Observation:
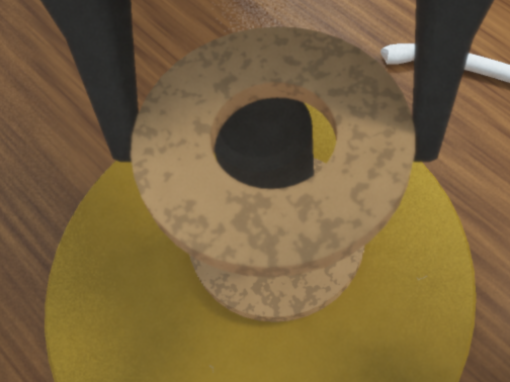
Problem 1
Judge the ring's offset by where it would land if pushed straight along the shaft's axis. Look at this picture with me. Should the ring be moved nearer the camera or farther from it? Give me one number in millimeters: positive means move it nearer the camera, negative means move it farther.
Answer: -12.8 mm
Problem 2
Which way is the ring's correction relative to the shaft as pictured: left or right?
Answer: Left
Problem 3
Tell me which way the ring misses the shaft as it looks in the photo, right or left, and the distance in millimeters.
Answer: Right, 2.1 millimeters
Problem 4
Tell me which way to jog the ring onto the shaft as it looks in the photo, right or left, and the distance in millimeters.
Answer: Left, 2.1 millimeters
